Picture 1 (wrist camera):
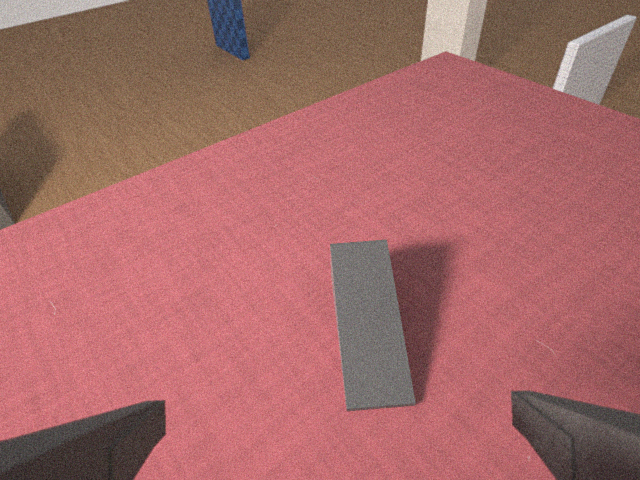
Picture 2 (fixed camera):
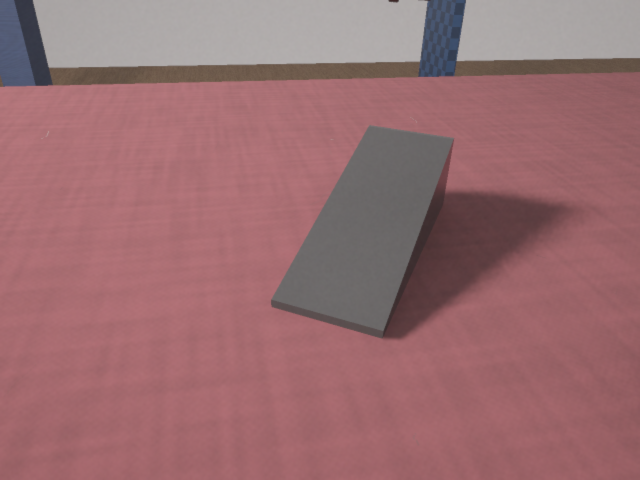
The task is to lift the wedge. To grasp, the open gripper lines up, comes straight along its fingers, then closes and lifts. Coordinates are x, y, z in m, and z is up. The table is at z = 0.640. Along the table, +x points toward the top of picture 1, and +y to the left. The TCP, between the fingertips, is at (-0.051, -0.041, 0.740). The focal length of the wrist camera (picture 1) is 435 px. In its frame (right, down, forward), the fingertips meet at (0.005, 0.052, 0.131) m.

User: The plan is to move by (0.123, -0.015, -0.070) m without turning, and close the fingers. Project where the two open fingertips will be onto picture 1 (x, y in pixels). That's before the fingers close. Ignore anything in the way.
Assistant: (273, 268) and (442, 263)

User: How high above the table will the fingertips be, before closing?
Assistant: 0.030 m

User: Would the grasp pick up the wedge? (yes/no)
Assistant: no
